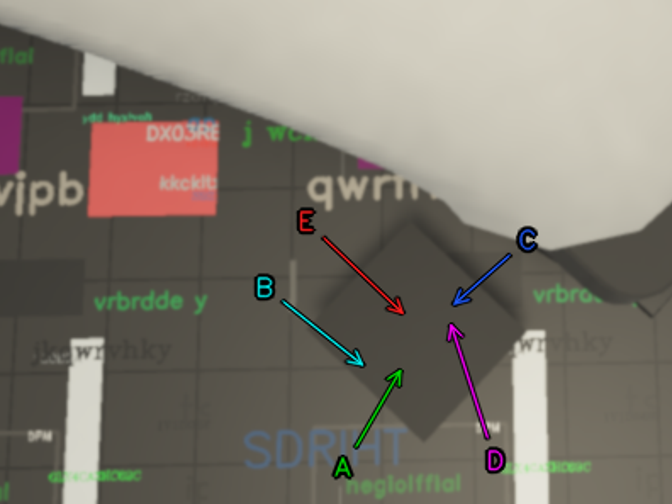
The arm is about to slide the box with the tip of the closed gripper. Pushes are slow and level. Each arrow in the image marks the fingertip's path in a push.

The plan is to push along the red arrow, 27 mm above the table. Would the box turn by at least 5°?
No.
